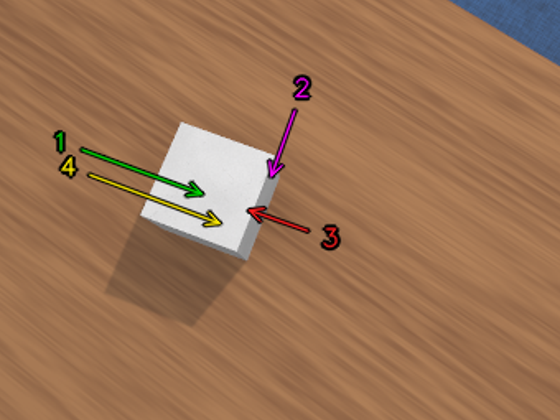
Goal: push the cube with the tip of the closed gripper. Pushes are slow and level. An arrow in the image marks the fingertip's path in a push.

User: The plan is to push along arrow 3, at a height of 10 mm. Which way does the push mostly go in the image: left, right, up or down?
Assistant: left

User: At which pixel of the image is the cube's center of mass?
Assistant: [215, 194]

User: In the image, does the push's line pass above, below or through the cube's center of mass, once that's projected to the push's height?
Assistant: Through it

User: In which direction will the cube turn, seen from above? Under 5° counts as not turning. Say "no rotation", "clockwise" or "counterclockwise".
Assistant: no rotation
